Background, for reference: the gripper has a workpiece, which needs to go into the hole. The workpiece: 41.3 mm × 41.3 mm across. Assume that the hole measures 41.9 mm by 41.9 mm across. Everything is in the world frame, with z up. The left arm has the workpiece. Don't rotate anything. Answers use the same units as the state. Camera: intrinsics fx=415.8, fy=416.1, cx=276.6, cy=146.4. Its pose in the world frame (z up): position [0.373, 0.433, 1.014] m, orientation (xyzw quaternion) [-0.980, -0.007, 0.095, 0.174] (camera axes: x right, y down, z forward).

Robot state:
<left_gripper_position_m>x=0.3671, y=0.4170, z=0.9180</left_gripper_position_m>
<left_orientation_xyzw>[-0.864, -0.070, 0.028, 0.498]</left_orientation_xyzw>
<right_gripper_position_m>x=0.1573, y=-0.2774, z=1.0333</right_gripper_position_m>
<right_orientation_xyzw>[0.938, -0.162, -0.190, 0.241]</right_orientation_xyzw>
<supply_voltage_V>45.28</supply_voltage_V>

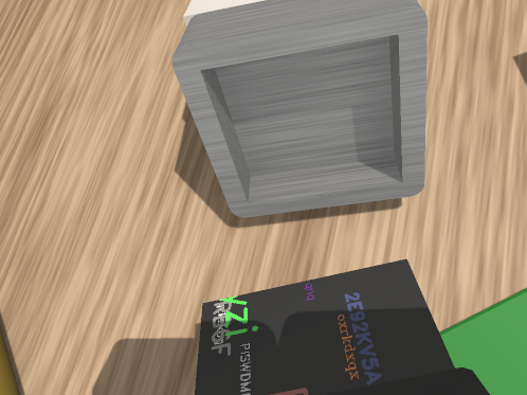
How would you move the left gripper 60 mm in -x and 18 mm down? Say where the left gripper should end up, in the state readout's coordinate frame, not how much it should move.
x=0.3071, y=0.4170, z=0.9000
